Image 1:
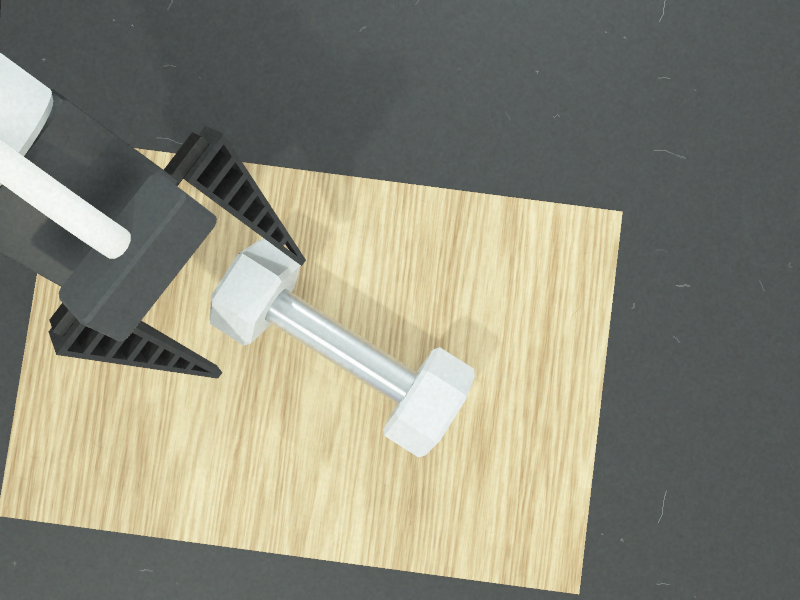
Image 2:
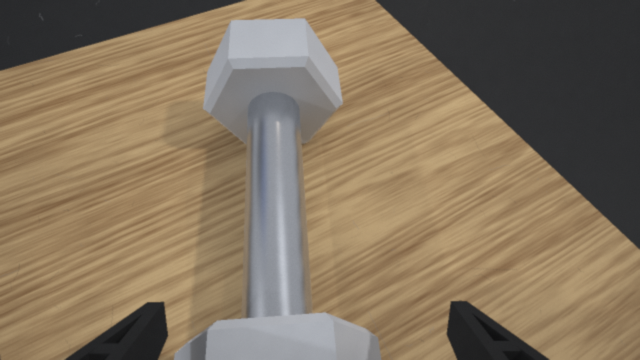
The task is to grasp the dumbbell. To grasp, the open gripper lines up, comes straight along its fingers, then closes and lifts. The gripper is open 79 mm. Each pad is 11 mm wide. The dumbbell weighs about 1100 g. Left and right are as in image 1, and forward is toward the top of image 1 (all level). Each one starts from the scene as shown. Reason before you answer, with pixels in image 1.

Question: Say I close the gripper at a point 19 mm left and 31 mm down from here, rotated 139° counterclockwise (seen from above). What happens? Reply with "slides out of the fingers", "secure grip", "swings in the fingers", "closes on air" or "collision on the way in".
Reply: Open fingertips: [179, 330] and [299, 304]
Their height above the table: 20 mm
Way in: a finger hits the dumbbell at [311, 344].
Answer: collision on the way in

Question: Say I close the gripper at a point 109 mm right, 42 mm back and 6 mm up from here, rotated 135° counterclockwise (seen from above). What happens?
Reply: Open fingertips: [374, 396] and [506, 375]
Their height above the table: 58 mm
Way in: clear.
The fingers overlap it by 5 mm from their tips.
They meet a corner or a slope.
That's too steep for friction to hold.
Answer: It slips out of the fingers as they lift.

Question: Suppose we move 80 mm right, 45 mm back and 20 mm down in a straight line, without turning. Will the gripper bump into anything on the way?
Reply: Path of the gripper's tip: [259, 315] to [391, 389]
Height above the table: 52 mm to 31 mm
Nothing is in the way.
Answer: No.
